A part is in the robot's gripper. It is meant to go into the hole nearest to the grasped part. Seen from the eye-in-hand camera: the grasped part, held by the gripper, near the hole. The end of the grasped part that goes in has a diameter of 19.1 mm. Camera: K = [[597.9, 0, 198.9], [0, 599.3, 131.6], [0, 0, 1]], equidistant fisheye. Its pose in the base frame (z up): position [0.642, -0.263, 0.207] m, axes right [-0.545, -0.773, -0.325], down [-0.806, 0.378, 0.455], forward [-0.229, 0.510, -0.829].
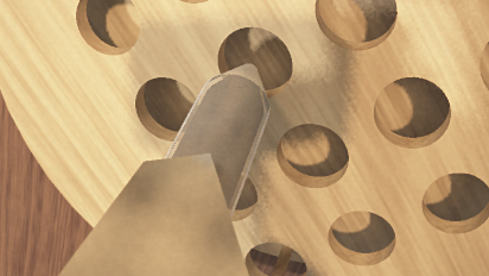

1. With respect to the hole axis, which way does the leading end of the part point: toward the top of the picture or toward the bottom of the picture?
Up
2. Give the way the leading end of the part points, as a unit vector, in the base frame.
[0.15, -0.08, -0.98]
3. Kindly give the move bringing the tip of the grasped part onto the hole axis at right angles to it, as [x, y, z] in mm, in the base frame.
[-0.1, 0.0, 0.0]
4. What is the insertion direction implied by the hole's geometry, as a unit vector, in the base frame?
[0.00, 0.00, -1.00]
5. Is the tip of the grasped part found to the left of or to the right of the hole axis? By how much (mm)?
Left, 0.1 mm
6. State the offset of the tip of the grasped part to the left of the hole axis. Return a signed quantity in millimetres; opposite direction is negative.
+0.1
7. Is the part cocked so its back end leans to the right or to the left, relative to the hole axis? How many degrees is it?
Right, 1 deg
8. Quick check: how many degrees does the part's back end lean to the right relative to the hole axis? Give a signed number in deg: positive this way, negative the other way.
+1
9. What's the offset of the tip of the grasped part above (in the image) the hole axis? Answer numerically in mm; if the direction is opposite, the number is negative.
+0.1
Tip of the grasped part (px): (249, 70)
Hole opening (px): (254, 64)
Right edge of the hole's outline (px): (292, 69)
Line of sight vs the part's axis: 35 deg
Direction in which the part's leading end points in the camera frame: [0.30, -0.60, 0.74]
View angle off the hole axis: 26 deg
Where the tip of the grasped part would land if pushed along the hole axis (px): (254, 63)
